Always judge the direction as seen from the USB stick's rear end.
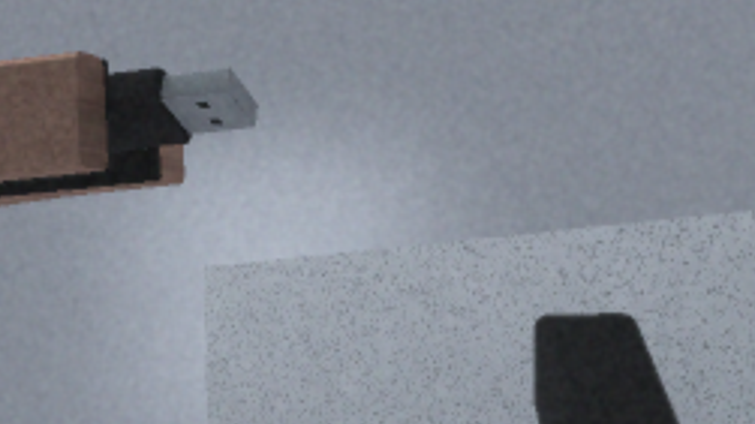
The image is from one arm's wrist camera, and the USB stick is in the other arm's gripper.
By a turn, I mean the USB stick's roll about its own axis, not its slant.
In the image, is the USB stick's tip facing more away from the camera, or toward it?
Toward
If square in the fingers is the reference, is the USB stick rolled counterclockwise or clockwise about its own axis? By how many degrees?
Counterclockwise, 24 deg
